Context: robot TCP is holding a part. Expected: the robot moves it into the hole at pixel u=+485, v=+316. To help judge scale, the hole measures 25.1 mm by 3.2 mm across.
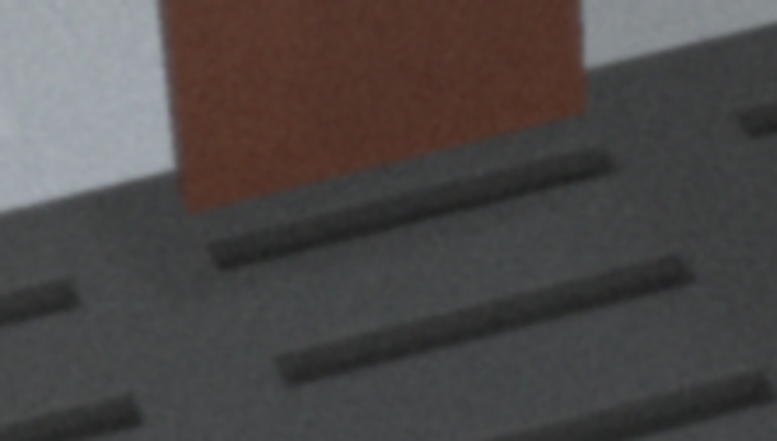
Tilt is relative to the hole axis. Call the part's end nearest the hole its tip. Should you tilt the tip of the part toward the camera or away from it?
away

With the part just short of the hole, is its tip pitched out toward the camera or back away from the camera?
Out toward the camera

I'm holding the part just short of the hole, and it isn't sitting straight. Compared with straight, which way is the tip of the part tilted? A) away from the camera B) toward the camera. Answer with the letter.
B

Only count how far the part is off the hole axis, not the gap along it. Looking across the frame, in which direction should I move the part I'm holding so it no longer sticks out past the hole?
To the right.

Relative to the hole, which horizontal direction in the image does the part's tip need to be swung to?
Left

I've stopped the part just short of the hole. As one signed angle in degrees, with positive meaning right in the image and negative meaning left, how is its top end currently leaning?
-2°

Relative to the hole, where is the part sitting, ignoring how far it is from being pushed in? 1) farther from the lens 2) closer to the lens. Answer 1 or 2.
1

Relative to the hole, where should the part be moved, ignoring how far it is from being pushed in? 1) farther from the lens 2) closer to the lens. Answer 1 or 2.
2
